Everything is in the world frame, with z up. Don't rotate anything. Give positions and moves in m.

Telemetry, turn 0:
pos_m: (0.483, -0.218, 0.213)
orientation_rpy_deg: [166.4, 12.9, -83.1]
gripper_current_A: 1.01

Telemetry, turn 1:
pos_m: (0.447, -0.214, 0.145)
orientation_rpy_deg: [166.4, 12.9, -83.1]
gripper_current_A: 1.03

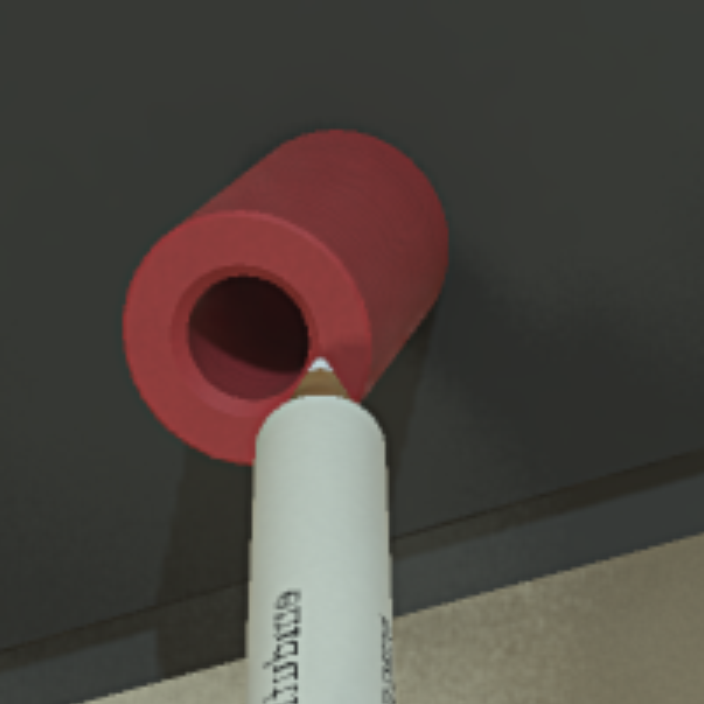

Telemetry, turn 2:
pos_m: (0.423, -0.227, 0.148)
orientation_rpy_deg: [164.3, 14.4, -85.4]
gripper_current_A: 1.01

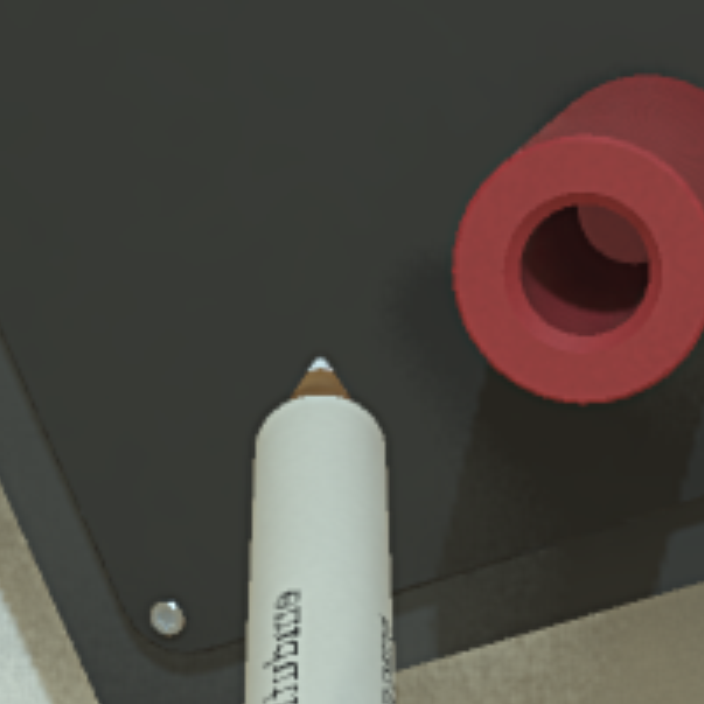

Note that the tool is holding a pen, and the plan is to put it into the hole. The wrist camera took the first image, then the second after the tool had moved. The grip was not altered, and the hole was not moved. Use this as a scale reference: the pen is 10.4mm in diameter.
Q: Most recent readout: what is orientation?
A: [164.3, 14.4, -85.4]
